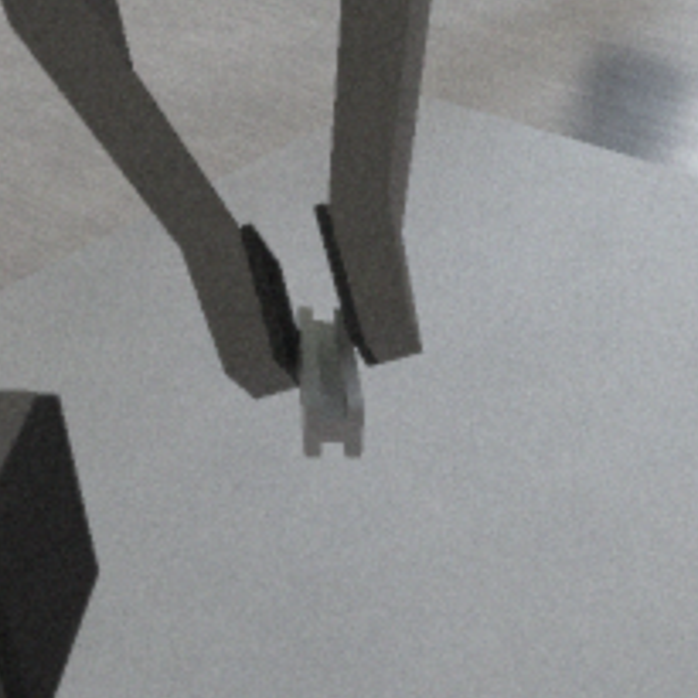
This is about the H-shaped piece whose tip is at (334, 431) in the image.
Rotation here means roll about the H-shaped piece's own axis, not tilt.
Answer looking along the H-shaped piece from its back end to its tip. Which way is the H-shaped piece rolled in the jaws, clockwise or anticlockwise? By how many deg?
20 deg anticlockwise
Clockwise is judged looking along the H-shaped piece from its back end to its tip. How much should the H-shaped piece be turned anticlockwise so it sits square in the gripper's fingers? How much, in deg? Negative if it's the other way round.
-20
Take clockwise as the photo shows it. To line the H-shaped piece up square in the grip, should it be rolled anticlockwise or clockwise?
anticlockwise
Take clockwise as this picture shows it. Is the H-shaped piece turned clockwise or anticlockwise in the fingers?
clockwise
